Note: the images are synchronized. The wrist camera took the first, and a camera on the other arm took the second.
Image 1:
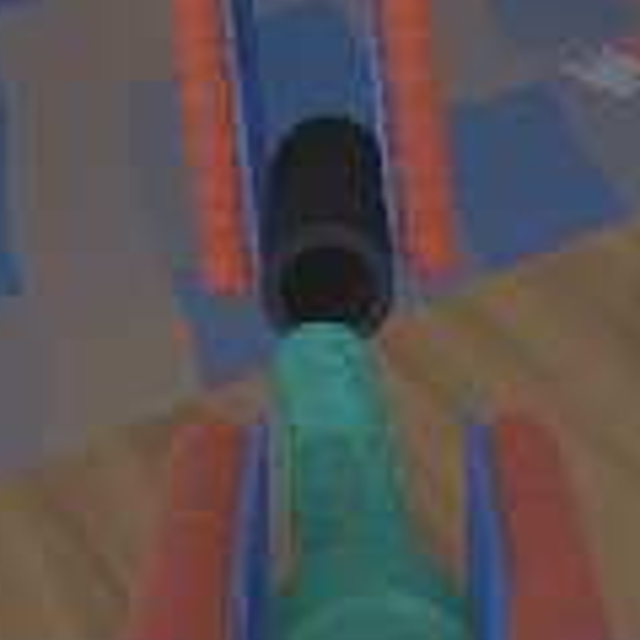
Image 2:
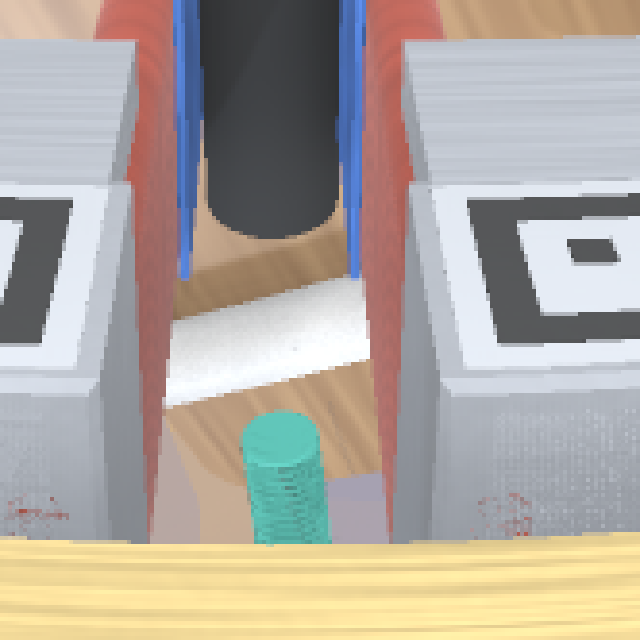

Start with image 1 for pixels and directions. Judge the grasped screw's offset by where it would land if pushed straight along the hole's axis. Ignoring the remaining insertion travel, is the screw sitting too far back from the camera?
No.
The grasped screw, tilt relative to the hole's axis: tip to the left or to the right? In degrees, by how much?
left, 4 degrees
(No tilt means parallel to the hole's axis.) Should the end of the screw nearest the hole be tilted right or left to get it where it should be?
right
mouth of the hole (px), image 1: (327, 289)
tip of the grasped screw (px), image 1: (322, 367)
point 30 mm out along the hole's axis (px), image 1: (324, 436)
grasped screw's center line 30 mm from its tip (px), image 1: (353, 552)
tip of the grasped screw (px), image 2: (279, 436)
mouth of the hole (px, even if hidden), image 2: (272, 200)
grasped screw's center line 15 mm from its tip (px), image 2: (291, 531)
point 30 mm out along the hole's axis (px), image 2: (276, 428)
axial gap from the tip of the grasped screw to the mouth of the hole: 27 mm
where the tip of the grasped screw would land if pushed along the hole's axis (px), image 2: (276, 229)
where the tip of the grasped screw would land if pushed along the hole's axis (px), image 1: (325, 244)
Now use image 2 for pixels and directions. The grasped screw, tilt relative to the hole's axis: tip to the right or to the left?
left
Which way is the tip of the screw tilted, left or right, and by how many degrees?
Left, 4 degrees
